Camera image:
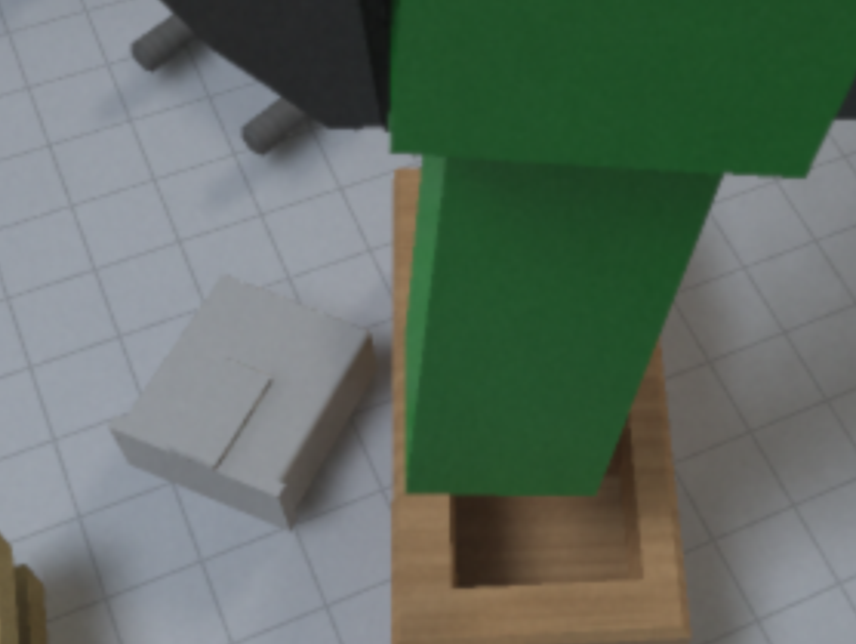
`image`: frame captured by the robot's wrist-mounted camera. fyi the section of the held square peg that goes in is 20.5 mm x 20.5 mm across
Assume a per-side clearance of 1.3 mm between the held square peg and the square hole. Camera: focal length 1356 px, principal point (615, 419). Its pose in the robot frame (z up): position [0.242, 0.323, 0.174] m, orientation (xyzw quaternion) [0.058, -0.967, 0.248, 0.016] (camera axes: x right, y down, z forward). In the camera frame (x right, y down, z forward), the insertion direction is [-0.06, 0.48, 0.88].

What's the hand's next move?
Swing the held square peg's back end 7.3° left, pivoting on its lower end. Move the held square peg 5.4 mm right and 1.3 mm to the near side. Then guide it straight in.
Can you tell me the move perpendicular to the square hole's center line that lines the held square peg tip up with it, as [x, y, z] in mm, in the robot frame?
[-5.5, 0.5, 0.0]
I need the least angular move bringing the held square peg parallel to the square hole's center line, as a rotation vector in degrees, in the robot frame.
[-1, 7, 0]
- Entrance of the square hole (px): (543, 496)
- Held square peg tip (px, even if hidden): (497, 417)
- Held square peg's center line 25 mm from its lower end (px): (526, 291)
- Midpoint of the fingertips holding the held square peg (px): (603, 67)
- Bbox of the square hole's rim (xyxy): [448, 411, 643, 588]
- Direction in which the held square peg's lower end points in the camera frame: [-0.19, 0.48, 0.86]
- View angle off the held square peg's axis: 29.6°
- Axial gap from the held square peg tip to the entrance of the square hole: 18.3 mm
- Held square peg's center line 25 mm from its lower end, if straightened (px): (492, 291)
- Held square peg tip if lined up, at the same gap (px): (545, 427)
